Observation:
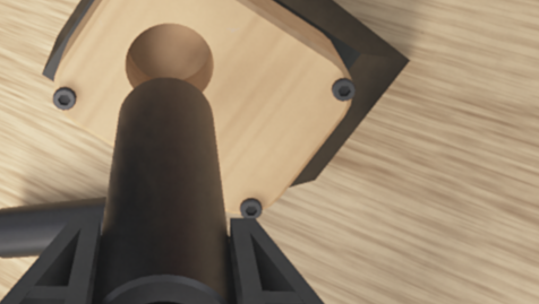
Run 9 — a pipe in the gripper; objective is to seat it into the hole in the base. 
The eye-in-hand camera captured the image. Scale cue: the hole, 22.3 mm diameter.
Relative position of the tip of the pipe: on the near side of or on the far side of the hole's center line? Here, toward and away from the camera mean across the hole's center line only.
far side
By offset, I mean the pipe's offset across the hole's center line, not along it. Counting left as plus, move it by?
-1 mm
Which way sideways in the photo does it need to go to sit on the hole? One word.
right
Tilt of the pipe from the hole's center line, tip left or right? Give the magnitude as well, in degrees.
0 deg
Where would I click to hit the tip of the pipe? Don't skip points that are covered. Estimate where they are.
(165, 121)
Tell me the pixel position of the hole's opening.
(169, 65)
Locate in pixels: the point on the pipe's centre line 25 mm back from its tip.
(165, 176)
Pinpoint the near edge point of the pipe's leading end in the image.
(166, 77)
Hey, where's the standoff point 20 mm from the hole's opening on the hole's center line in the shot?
(169, 95)
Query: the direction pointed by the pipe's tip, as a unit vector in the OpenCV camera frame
[-0.02, -0.31, 0.95]
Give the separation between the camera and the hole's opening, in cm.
20.9 cm
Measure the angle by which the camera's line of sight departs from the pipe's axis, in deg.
24 deg
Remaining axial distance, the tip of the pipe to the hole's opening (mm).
30 mm
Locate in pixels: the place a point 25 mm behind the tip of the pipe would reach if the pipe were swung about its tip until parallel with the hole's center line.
(165, 176)
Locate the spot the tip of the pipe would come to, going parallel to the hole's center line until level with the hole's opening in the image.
(166, 73)
